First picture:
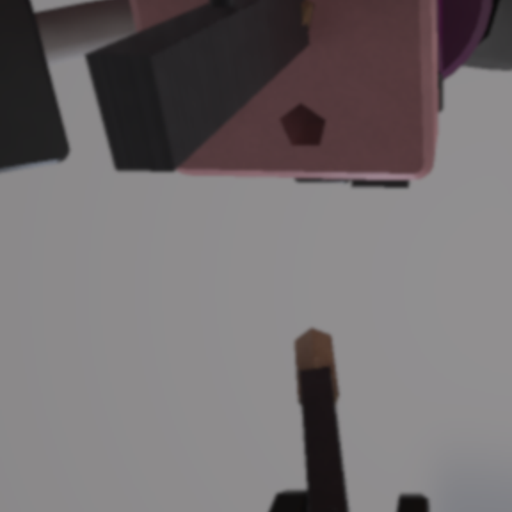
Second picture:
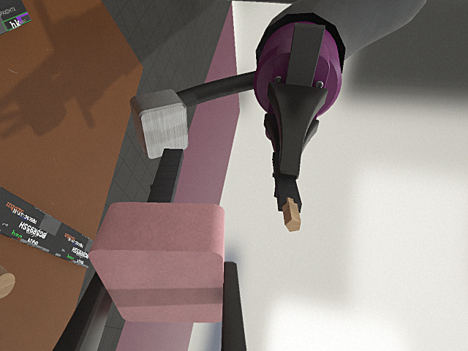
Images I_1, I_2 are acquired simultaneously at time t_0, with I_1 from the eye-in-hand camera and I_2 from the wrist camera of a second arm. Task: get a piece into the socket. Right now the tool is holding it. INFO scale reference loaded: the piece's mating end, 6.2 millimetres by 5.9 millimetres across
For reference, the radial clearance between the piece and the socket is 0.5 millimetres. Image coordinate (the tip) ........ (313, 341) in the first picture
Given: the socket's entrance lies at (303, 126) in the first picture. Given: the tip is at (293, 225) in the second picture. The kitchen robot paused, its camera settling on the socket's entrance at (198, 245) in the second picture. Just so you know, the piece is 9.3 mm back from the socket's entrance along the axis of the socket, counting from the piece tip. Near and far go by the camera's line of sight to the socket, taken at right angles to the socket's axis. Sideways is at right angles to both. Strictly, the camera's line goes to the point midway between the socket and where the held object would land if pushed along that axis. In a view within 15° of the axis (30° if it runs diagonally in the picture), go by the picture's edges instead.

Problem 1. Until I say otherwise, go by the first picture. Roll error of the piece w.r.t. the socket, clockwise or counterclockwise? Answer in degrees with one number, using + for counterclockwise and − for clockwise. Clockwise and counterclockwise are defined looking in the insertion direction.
+1
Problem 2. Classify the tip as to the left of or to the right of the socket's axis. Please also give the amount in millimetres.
Right, 15.9 mm
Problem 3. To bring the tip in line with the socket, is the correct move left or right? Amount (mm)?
Left, 15.9 mm
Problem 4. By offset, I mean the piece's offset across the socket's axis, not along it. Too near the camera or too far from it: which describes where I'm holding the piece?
Too far from it.
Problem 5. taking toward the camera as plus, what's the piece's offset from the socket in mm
-31.1 mm
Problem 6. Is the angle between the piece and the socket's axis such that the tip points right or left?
Left
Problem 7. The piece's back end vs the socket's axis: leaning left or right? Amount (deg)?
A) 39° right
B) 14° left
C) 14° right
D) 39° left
C
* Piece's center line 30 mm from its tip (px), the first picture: (326, 474)
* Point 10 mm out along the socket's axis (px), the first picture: (288, 147)
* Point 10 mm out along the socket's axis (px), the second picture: (200, 223)
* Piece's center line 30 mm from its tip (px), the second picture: (286, 186)
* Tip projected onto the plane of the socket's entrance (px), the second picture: (297, 247)
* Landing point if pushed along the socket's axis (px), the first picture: (323, 312)
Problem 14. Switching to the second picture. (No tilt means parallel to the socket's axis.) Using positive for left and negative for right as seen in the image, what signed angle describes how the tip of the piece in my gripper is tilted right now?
3°
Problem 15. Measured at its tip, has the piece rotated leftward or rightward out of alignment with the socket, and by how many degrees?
Leftward, 3°
